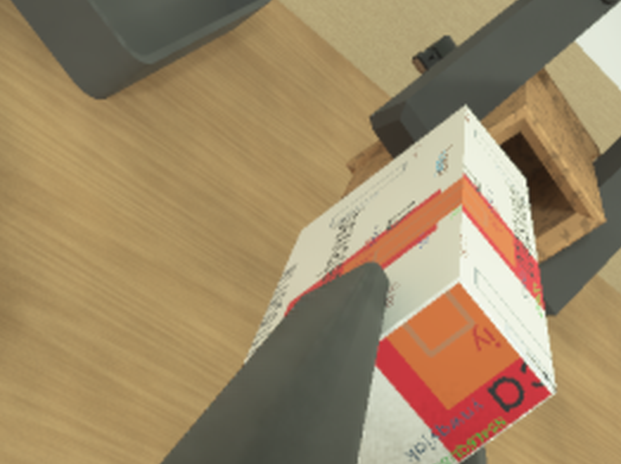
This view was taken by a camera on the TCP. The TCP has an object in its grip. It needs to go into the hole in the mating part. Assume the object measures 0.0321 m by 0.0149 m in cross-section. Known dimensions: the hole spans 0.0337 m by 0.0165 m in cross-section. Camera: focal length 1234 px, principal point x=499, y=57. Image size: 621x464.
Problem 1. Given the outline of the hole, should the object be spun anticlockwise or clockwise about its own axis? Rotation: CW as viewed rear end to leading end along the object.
clockwise
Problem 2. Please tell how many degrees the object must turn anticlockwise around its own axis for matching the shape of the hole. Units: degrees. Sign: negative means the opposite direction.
-4.0
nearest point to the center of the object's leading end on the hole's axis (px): x=459, y=250
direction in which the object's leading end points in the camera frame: [-0.02, -0.18, 0.98]
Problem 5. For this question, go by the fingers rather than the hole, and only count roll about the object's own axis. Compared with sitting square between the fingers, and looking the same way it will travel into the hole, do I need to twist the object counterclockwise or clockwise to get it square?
clockwise
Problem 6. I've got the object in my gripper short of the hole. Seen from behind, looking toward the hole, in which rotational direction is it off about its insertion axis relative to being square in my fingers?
Counter-clockwise
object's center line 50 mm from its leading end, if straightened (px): x=375, y=331
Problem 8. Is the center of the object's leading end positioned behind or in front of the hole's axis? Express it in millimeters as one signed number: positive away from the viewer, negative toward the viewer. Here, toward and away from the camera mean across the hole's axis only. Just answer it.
-6
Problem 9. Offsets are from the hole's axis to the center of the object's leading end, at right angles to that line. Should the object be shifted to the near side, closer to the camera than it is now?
No
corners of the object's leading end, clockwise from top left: x=301, y=229, x=465, y=104, x=525, y=179, x=362, y=301
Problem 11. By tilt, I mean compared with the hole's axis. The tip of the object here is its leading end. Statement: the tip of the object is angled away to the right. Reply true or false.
false
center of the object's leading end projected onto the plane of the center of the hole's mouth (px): x=418, y=187
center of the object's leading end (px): x=413, y=204
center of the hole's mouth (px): x=462, y=231
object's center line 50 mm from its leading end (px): x=391, y=336
